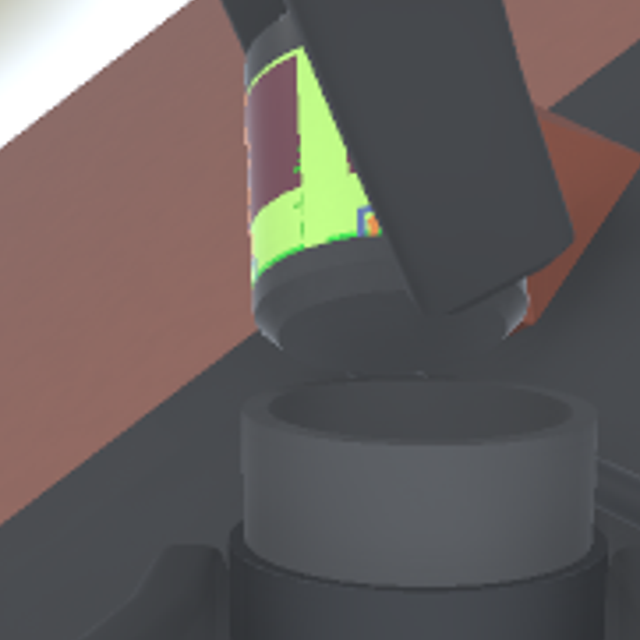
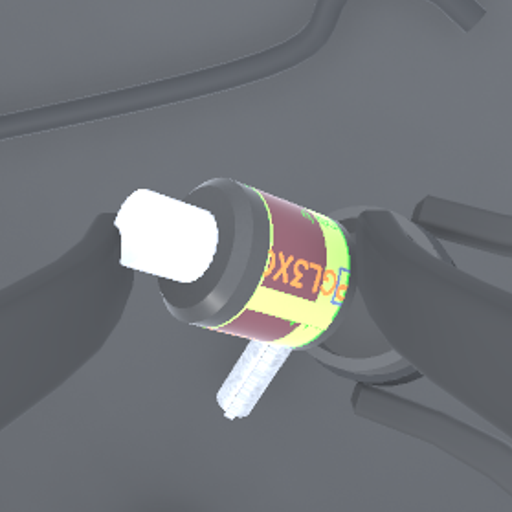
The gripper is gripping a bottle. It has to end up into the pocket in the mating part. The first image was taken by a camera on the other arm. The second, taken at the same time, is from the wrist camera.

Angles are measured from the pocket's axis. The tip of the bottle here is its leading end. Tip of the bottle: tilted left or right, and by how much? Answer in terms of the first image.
Right by 4°
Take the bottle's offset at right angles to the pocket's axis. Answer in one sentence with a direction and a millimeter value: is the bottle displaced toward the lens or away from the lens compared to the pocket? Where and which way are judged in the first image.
It is displaced 6.4 mm away from the lens.
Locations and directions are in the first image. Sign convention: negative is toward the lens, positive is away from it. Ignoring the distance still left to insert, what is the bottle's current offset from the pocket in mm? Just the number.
6.4
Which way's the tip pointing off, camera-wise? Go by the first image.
Toward the camera.
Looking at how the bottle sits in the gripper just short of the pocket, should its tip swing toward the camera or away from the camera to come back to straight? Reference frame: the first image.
Its tip should swing 29° away from the camera.
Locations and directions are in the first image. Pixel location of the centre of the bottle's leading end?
[392, 335]
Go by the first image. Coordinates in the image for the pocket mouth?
[420, 407]
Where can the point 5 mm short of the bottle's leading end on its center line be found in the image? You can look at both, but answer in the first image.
[389, 283]
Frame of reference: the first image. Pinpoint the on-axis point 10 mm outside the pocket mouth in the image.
[422, 293]
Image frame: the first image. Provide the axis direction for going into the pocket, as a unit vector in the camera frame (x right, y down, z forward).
[-0.02, 0.95, 0.32]
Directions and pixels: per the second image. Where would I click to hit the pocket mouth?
[358, 286]
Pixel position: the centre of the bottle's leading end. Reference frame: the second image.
[315, 284]
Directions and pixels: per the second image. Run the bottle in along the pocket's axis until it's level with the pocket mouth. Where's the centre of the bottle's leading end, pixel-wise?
[322, 289]
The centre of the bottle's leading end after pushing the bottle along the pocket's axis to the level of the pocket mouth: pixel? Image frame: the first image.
[392, 393]
